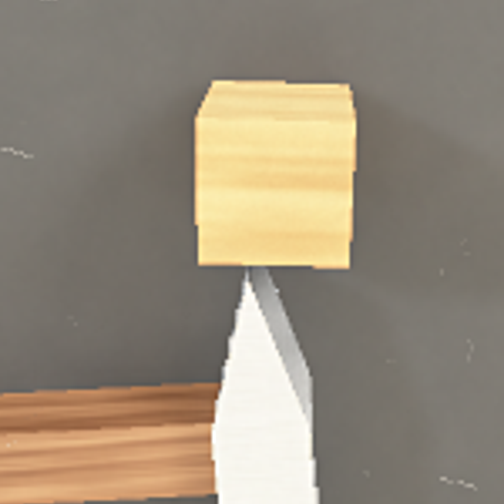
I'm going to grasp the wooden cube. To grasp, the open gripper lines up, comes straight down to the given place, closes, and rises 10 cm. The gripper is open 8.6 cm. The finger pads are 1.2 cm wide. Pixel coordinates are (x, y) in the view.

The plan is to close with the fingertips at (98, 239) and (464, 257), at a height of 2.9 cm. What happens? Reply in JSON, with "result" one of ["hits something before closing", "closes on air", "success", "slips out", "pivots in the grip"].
{"result": "success"}
